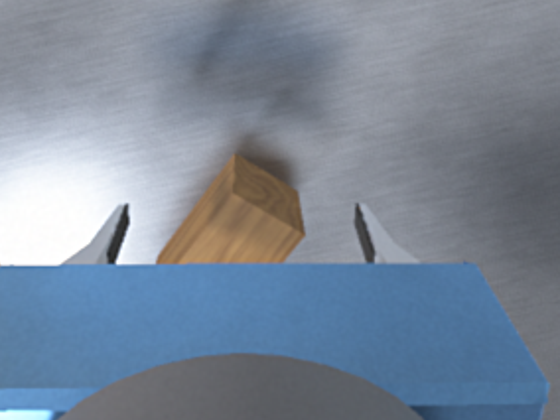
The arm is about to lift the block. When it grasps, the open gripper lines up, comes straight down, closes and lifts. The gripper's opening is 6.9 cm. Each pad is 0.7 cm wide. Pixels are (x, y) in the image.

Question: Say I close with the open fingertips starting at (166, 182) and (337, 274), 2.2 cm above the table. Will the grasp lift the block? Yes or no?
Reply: Yes
